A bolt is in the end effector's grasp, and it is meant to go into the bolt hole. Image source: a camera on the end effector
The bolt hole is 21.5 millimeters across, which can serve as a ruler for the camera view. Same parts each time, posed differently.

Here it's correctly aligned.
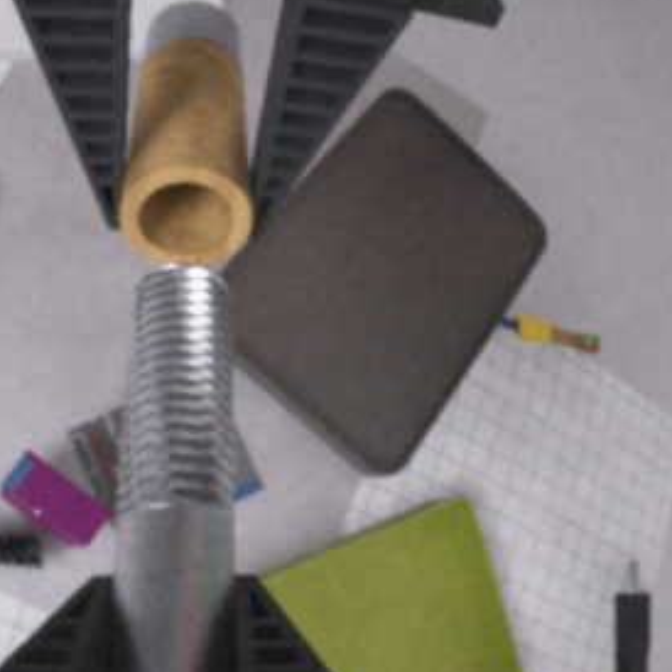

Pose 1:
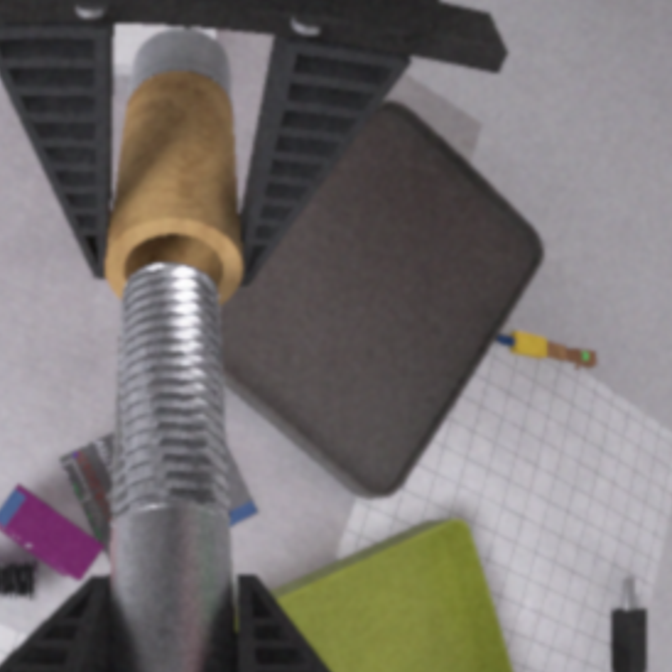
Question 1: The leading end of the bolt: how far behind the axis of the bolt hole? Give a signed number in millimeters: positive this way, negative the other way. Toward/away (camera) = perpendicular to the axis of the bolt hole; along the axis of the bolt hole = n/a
-3.7
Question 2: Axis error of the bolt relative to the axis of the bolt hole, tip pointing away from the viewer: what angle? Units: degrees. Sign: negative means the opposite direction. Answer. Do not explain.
0
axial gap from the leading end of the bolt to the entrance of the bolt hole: 11.7 mm

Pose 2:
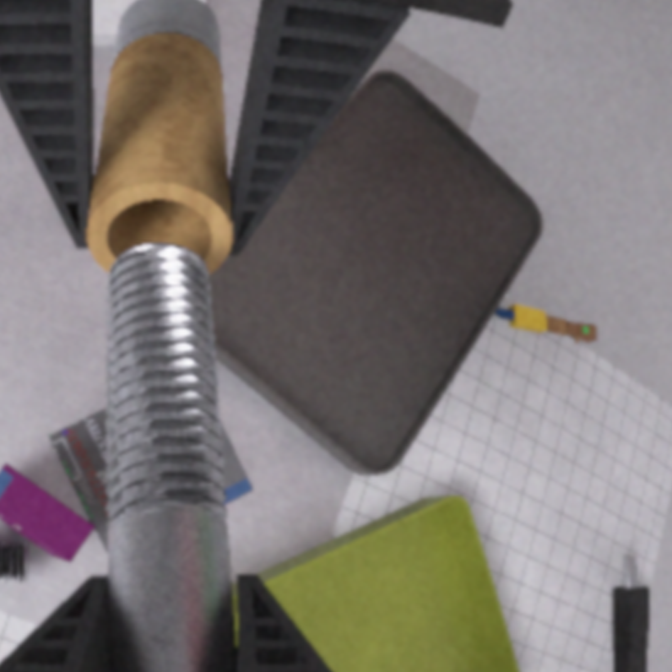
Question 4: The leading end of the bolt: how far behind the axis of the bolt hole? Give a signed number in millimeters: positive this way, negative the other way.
0.0
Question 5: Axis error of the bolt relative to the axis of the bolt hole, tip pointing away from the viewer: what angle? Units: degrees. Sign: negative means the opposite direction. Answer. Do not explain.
-4
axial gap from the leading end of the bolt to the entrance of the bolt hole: 10.6 mm

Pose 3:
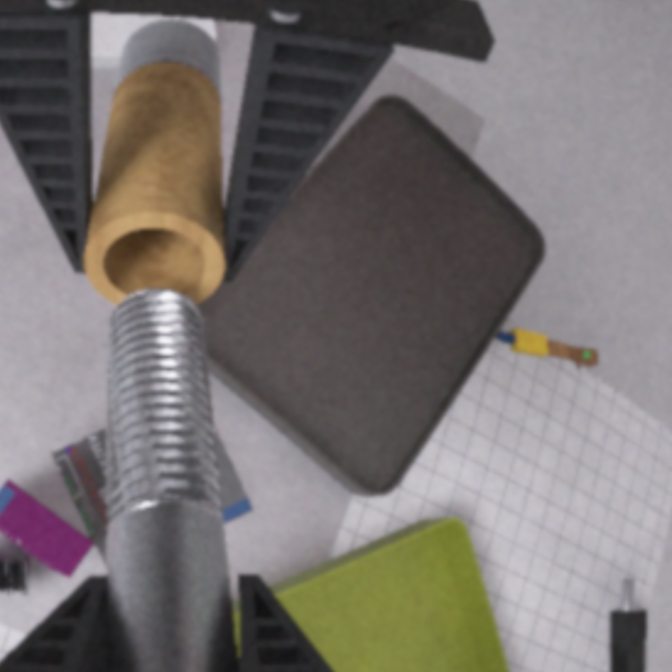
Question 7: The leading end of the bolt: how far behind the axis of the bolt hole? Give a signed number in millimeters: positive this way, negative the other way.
7.1
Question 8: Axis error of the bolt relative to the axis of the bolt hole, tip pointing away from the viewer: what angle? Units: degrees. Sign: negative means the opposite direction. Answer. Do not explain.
7
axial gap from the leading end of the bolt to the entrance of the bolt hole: 10.0 mm

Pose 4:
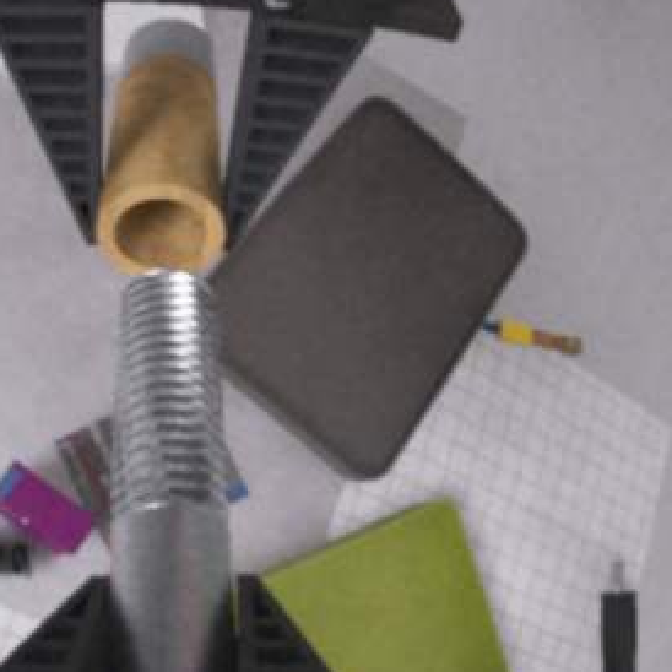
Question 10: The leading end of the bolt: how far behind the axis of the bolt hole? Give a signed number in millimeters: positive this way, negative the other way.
-4.3
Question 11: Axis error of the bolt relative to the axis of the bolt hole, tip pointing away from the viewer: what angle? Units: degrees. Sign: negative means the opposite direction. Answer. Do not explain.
1
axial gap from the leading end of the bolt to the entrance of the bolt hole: 27.2 mm

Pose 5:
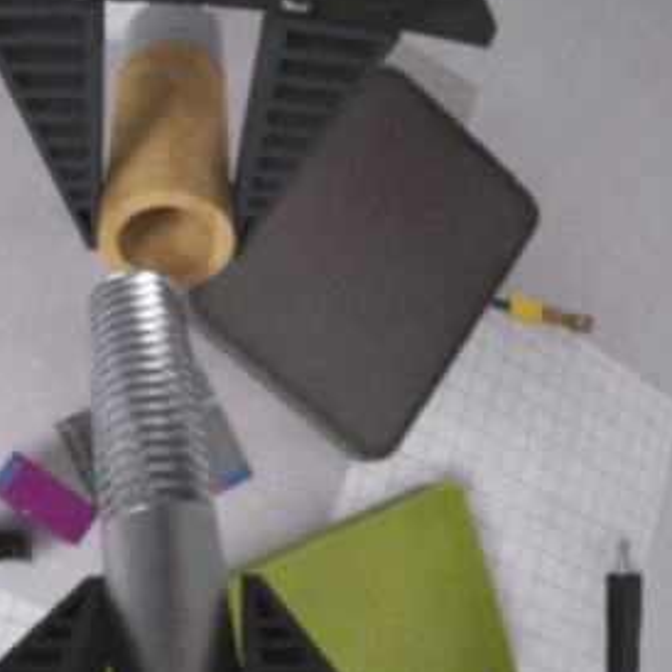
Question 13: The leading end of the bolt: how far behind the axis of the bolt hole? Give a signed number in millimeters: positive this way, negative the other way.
0.8
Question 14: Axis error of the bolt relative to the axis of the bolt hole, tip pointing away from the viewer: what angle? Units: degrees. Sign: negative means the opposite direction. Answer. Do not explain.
5
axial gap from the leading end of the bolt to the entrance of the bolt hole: 17.7 mm

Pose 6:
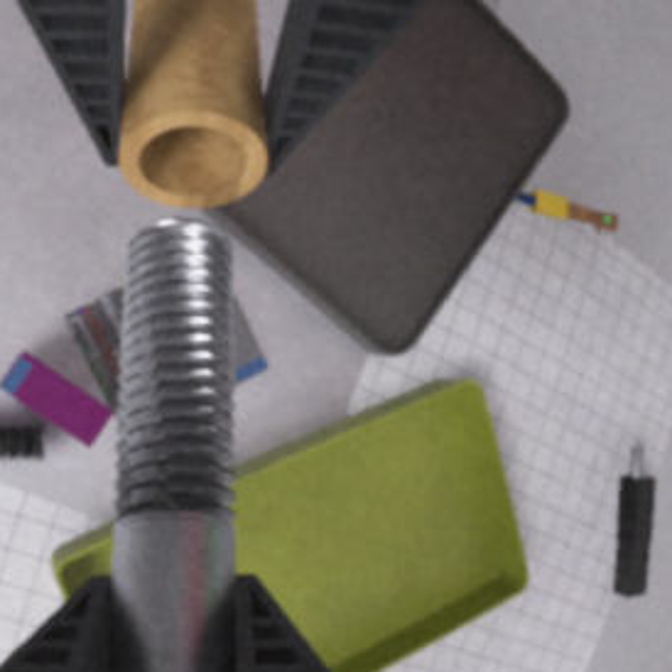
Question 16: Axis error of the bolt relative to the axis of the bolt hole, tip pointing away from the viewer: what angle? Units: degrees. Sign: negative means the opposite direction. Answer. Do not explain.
-1
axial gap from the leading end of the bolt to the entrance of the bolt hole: 21.6 mm

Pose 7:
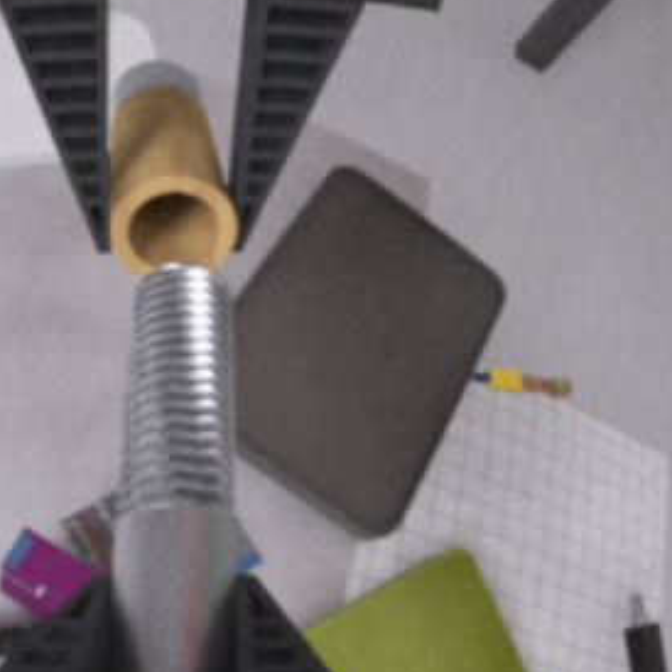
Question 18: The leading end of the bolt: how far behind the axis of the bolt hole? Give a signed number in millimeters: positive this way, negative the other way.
-1.8
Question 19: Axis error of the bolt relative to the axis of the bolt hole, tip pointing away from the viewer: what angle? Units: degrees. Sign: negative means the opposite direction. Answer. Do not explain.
-10
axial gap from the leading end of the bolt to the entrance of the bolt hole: 30.3 mm
